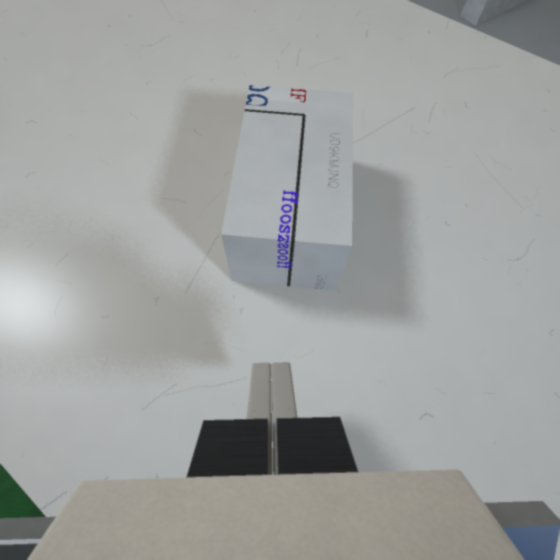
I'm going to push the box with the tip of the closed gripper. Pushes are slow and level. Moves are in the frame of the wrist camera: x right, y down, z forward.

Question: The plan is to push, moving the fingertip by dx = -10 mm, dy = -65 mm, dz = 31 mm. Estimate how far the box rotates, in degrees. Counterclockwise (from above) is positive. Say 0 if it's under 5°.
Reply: -9

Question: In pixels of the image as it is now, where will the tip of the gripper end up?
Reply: (250, 229)

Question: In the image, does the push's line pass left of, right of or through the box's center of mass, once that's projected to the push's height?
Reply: Left of it

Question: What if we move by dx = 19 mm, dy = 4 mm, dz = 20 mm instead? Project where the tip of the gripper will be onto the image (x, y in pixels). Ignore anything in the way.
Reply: (317, 383)

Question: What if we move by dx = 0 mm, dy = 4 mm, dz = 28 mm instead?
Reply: (273, 379)

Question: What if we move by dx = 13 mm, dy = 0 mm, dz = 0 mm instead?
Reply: (306, 389)

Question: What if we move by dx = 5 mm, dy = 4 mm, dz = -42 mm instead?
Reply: (286, 452)

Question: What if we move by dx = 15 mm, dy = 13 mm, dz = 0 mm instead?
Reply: (311, 422)

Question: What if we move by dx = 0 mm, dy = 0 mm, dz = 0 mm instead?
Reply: (271, 390)

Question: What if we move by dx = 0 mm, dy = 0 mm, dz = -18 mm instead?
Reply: (270, 405)
